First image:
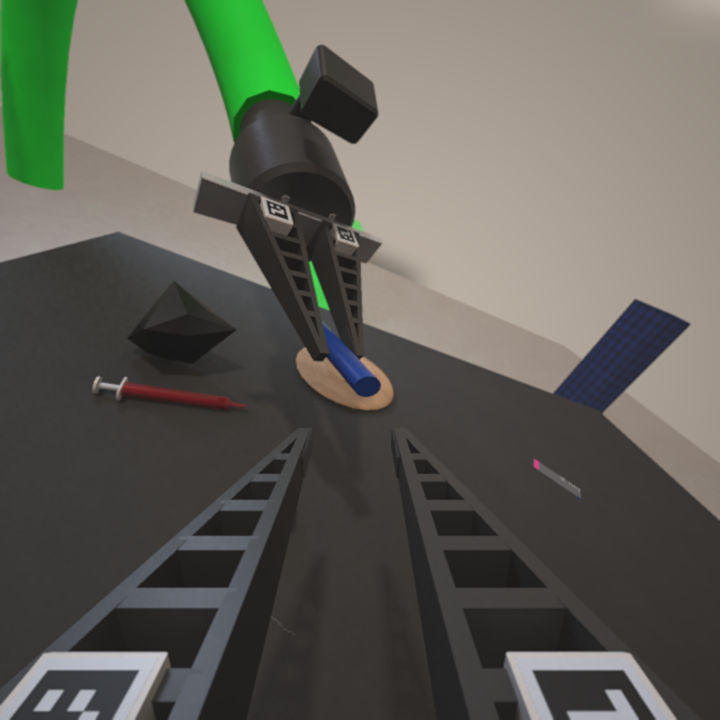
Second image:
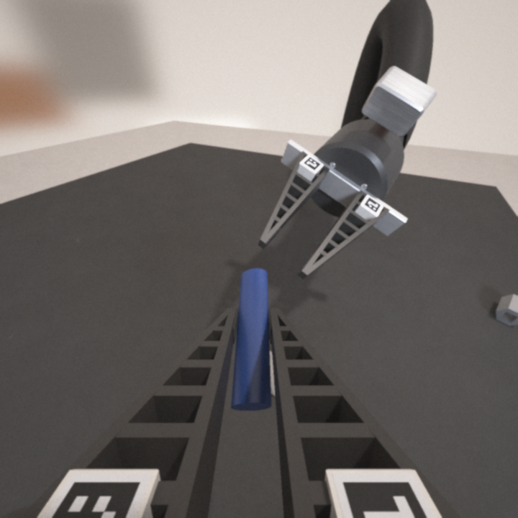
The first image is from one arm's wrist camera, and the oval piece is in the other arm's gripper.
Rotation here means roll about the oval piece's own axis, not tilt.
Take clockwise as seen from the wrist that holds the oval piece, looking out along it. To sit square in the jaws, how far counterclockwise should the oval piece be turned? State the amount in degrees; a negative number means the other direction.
-17
